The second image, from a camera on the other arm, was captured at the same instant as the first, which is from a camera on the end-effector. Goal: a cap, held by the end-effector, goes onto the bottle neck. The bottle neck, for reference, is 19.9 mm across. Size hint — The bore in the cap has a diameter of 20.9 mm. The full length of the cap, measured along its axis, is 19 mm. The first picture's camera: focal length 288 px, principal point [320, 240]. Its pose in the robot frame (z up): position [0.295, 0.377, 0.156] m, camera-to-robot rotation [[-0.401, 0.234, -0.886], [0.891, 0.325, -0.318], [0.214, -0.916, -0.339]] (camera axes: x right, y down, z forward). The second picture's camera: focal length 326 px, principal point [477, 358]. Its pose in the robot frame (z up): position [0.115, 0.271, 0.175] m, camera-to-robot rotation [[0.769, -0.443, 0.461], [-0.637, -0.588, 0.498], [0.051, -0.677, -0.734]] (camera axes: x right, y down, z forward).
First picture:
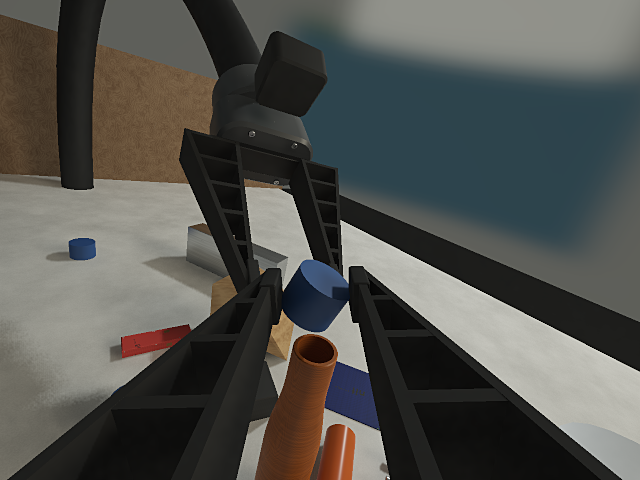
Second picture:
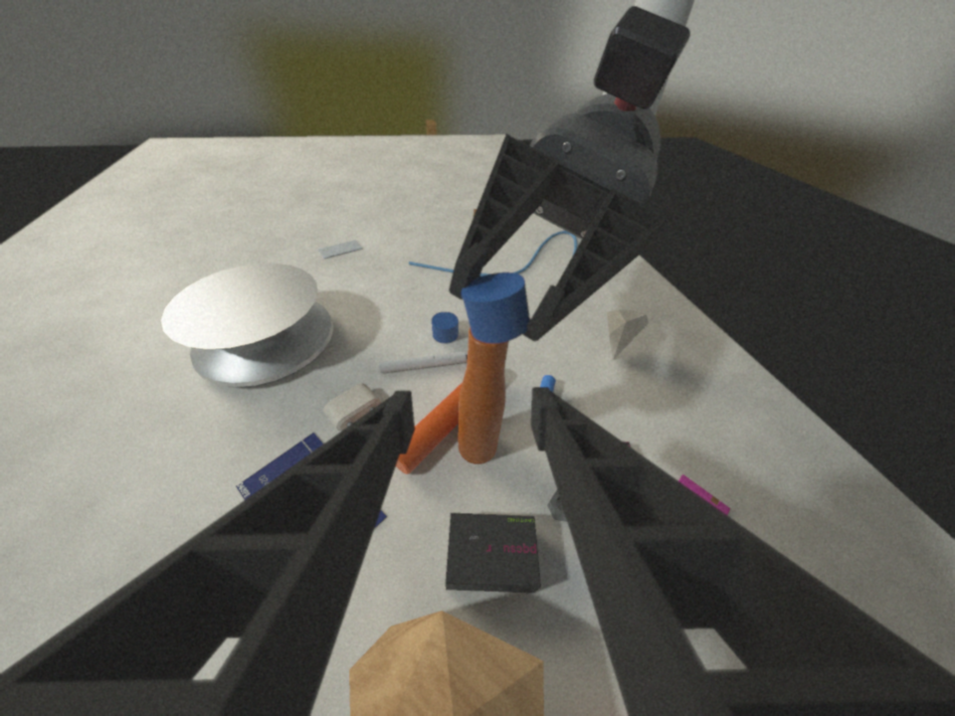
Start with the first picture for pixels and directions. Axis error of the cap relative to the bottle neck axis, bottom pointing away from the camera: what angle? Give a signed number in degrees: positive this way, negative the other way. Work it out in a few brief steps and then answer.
Bottom at [304, 310]
10 mm back along its center line: [316, 293]
If it were straight, that would be at [309, 290]
The difference has a component of 0.1 px closer to the camera
At about 1.19 px/mm, that's 0.1 / 1.19 = 0.1 mm
Its tail end leans asin(0.1 / 10) = 1° that way, so its bottom points farther from the camera
=> 1
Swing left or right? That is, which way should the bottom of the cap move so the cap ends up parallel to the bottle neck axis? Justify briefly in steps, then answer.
Bottom at [304, 310]
10 mm back along its center line: [316, 293]
If it were straight, that would be at [309, 290]
The difference has a component of 7.3 px right
At about 2.32 px/mm, that's 7.3 / 2.32 = 3.1 mm
Its tail end leans asin(3.1 / 10) = 18° that way, so its bottom points left
=> right
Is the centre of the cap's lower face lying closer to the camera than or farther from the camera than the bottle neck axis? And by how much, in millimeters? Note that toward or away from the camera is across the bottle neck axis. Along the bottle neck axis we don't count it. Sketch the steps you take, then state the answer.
The first picture: bottom at [304, 310], bottle neck at [315, 348]
The second picture: bottom at [500, 326], bottle neck at [489, 331]
Let g be the gap along the axis, d the offset away from the first picture's camera, and s the offset to the right in the first picture
s ≈ -8.7 mm
In the first picture it looks 14.1 mm out along the axis: 0.77 g + 0.64 d + 0.03 s = 14.1
In the second picture it looks 2.5 mm out along the axis: 0.74 g - 0.6 d + 0.31 s = 2.5
Solving: g = 12.8 mm, d = 7.1 mm
=> farther, 7.1 mm
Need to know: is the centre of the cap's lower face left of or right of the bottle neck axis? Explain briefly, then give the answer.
Bottom at [304, 310], bottle neck at [315, 348]
Gap along the axis ≈ 12.8 mm
Pushed straight on, it lands at [299, 333]
Its miss has a component of 19.6 px left
Scale that way ≈ 2.25 px/mm
Offset = 19.6 / 2.25 = 8.7 mm
=> left
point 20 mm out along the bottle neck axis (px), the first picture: [326, 310]
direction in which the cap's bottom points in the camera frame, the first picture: [-0.51, 0.79, 0.35]
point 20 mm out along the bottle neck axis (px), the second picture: [493, 296]
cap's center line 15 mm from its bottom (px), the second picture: [494, 294]
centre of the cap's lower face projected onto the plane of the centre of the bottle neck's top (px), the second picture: [497, 347]
